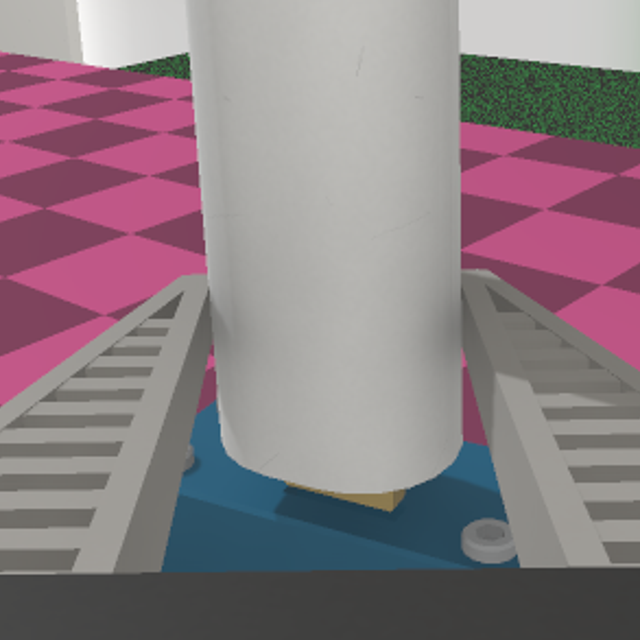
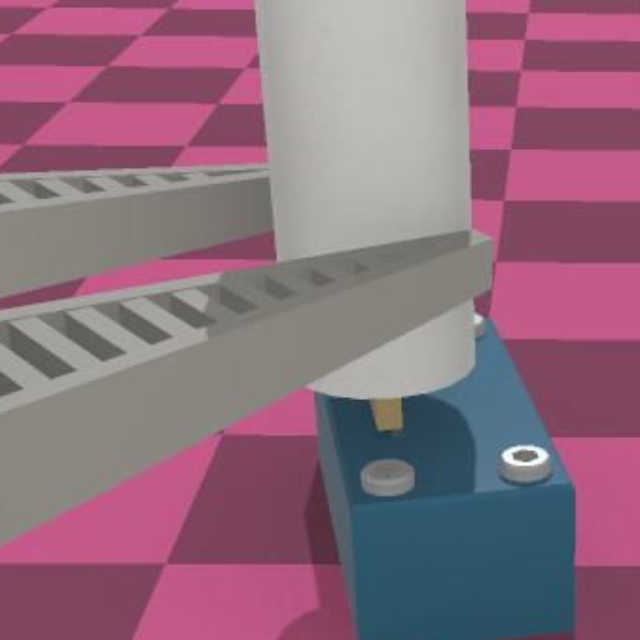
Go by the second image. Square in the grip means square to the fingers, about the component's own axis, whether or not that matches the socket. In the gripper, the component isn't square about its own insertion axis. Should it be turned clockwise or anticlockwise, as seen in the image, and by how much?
anticlockwise, 29°

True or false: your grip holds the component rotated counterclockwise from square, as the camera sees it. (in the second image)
False
